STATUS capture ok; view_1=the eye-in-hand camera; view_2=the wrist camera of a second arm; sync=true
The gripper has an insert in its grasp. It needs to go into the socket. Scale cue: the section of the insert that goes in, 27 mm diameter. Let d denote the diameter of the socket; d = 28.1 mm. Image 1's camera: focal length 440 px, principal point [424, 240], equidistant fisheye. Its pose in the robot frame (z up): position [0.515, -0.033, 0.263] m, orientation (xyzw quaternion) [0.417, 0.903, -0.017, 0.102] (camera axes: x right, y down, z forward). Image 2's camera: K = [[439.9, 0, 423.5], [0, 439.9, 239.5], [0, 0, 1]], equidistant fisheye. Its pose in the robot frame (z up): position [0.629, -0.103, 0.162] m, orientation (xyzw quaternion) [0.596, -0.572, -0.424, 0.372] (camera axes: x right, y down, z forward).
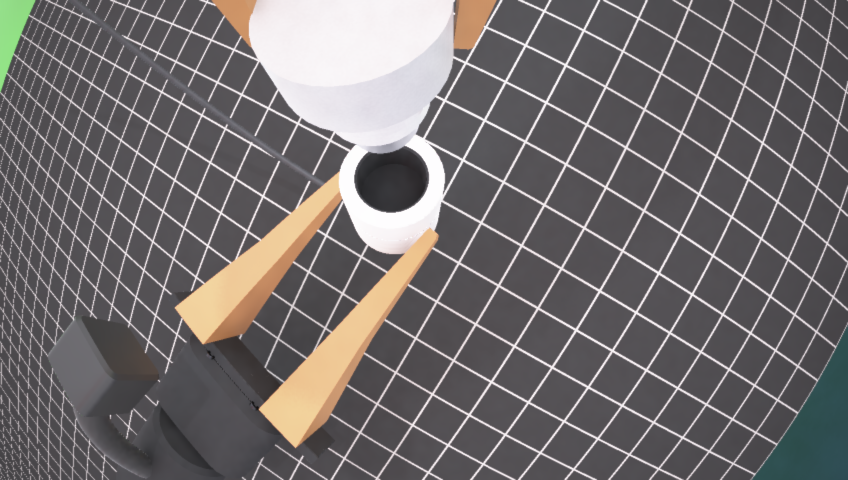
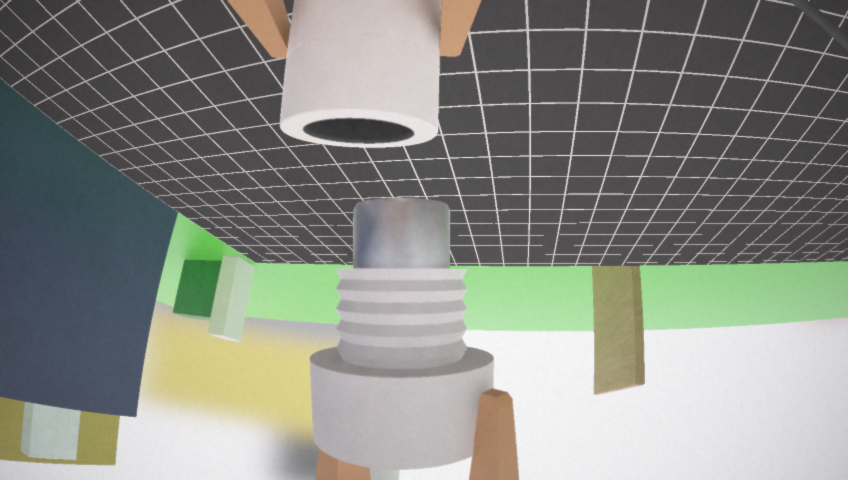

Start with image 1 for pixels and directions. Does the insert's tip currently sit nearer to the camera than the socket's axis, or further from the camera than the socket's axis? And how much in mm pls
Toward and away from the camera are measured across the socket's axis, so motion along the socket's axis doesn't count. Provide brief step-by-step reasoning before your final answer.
Image 1: tip at [383, 121], socket at [391, 177]
Image 2: tip at [401, 205], socket at [358, 132]
Let g be the gap along the axis, d the offset away from image 1's camera, and s the offset to the right in image 1
s ≈ -0.6 mm
In image 1 it looks 20.8 mm out along the axis: 0.39 g + 0.92 d = 20.8
In image 2 it looks 19.8 mm out along the axis: 0.97 g + 0.11 d + 0.2 s = 19.8
Solving: g = 18.9 mm, d = 14.6 mm
So: 14.6 mm further

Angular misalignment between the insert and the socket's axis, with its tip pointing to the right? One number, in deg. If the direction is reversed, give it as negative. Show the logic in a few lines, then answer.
Tip at [383, 121]
50 mm back along its center line: [358, 37]
If it were straight, that would be at [373, 32]
The difference has a component of 15.6 px to the left
At about 3.68 px/mm, that's 15.6 / 3.68 = 4.2 mm
Its tail end leans asin(4.2 / 50) = 5° that way, so its tip points to the right
So: 5
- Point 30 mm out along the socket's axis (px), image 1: [387, 142]
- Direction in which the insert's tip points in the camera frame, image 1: [0.06, 0.22, 0.97]
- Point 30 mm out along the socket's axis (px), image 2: [353, 244]
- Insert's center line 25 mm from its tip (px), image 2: [401, 295]
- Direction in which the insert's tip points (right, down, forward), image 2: [0.00, -1.00, 0.07]
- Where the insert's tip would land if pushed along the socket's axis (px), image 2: [403, 139]
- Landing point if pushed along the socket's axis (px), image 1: [386, 145]

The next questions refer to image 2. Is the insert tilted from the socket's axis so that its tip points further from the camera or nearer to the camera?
Further

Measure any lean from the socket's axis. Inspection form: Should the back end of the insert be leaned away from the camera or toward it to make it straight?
The back end should be leaned 5° away from the camera.
